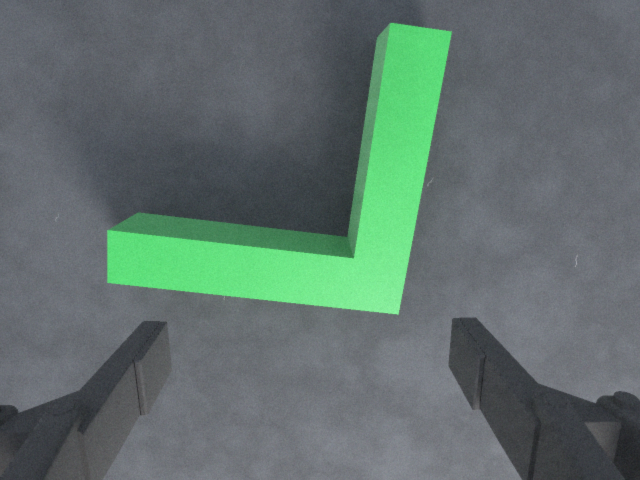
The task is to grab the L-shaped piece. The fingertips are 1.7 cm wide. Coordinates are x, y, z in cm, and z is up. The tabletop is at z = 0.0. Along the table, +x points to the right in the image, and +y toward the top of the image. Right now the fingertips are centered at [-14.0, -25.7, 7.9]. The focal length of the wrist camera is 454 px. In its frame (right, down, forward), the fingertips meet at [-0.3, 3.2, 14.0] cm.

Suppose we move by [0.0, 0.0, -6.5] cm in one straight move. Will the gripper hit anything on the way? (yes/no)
yes

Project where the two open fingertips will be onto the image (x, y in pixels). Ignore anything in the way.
[213, 272] and [406, 271]

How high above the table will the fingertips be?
1.4 cm

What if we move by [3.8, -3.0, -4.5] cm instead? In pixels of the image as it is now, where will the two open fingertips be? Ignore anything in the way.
[297, 355] and [500, 352]

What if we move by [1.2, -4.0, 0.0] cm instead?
[217, 453] and [476, 448]

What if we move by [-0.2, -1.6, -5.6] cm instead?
[207, 316] and [405, 313]

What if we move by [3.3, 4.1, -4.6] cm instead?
[284, 187] and [509, 186]
